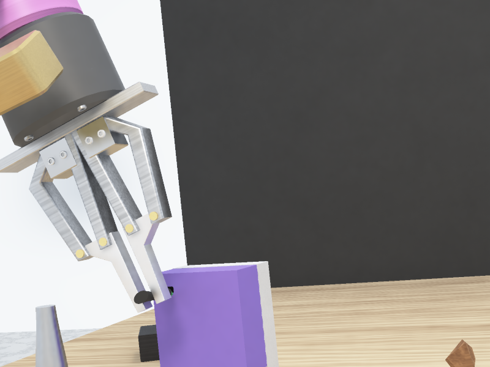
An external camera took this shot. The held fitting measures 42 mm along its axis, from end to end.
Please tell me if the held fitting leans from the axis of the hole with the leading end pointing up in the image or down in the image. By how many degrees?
3.4 degrees down

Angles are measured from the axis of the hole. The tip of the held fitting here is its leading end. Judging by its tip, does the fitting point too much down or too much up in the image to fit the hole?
down
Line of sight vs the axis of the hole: 34.9 degrees

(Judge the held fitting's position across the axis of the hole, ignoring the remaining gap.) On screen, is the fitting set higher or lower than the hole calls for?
lower
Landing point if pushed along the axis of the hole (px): [172, 293]

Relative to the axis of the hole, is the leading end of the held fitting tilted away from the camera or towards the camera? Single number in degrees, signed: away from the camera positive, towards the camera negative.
15.1

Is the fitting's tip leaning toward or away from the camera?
It's leaning away from the camera.

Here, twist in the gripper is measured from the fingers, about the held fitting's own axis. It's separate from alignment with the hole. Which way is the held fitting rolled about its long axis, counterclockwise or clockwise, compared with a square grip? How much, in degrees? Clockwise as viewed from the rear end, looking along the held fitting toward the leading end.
Hard to tell from this view: probably between 5.0 degrees clockwise and 32.0 degrees counterclockwise. I'd look again from closer, or from another side.

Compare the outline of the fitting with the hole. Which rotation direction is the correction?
Clockwise

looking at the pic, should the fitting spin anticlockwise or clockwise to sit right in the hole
clockwise
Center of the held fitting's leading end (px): [169, 294]

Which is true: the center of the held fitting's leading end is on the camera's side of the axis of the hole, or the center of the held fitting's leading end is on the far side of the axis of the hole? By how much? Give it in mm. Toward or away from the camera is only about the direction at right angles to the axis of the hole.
1.0 mm to the camera's side
